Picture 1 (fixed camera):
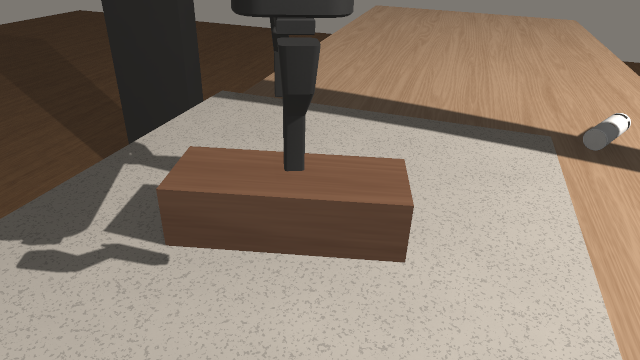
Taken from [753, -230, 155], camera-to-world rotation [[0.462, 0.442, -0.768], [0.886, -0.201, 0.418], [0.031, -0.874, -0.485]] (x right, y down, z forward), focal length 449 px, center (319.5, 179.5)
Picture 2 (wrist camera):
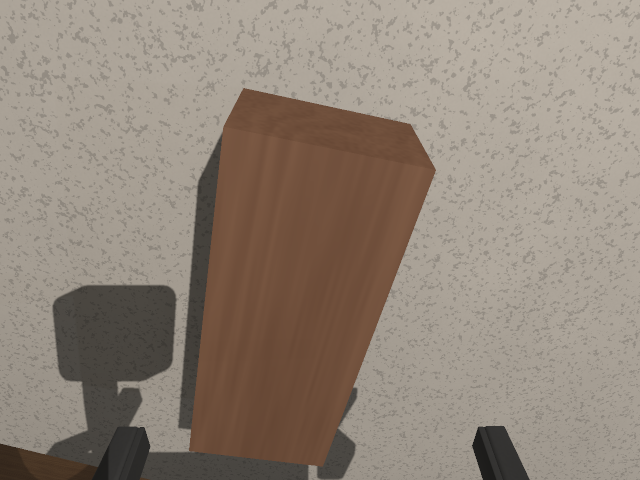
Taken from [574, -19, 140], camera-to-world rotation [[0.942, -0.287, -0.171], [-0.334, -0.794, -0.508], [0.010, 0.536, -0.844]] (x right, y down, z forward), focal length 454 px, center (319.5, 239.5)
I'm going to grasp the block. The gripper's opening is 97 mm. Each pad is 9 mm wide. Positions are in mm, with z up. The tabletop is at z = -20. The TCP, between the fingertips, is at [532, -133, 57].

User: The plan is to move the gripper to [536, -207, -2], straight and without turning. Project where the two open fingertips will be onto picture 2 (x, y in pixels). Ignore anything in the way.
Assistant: [272, 410] and [470, 409]

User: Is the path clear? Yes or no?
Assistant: No

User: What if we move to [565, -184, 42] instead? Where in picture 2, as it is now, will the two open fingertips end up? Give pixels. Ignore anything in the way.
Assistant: [311, 456] and [571, 455]

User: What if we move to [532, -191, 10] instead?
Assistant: [248, 413] and [463, 413]
